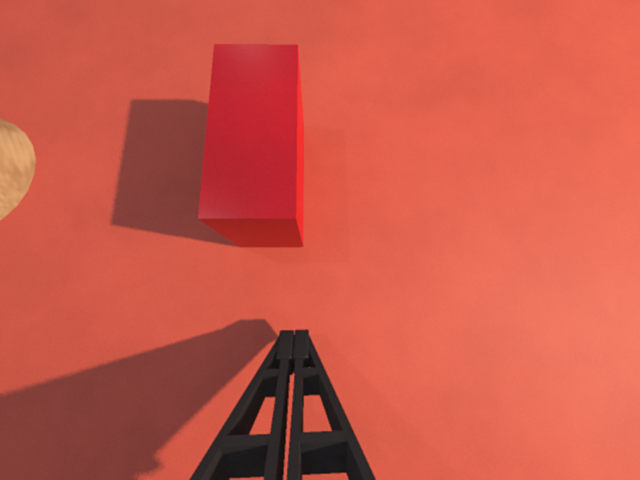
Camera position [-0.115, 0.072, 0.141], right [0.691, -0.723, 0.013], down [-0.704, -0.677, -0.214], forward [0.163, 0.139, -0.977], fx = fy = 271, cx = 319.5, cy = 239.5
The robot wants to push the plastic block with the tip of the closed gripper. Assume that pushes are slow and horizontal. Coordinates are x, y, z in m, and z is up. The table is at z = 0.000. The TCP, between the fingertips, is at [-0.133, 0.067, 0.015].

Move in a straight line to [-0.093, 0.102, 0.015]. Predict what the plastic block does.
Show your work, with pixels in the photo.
The push goes from [294, 337] to [302, 219].
In the photo, it goes mostly up.
The center of mass is at [265, 160]. Projected to the push's height, it's at [269, 171].
The push's line passes right of the center of mass.
Pushing up, right of the center of mass, turns it counterclockwise.
Answer: It slides, and turns counterclockwise by about 5° (seen from above).
